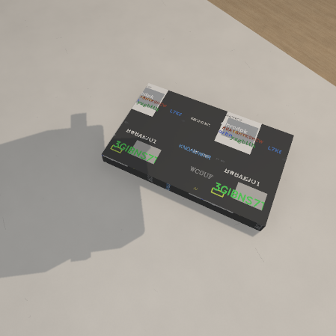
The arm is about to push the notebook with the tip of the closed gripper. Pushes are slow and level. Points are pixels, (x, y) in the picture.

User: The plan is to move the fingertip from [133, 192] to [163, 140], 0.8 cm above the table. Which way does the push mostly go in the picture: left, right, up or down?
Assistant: up

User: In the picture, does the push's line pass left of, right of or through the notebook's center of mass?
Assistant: Left of it

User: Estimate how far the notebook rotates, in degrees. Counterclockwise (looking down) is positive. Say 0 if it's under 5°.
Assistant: -23
